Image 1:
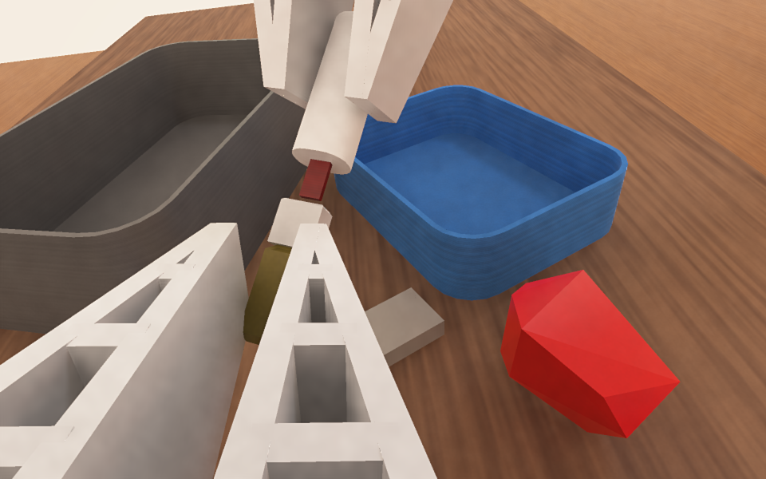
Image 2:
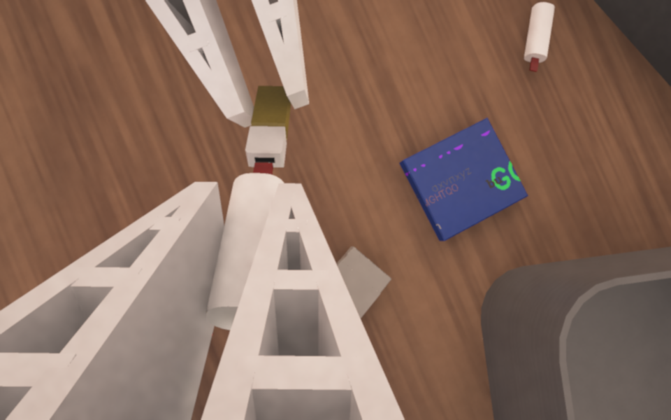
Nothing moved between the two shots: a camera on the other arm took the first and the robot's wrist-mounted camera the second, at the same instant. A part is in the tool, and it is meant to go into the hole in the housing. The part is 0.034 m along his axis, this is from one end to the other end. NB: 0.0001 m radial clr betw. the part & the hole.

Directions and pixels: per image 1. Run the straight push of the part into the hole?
Yes. It's lined up and straight, so guide it straight in.
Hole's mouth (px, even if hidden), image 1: (307, 205)
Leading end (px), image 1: (310, 198)
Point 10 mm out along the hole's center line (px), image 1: (324, 152)
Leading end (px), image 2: (264, 164)
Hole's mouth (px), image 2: (264, 160)
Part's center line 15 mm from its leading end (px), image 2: (255, 222)
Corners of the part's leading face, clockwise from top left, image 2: (254, 162), (272, 162), (273, 166), (255, 166)
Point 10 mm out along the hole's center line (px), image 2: (259, 196)
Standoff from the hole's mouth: 1 mm
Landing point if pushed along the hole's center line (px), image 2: (264, 160)
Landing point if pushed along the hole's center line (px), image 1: (307, 205)
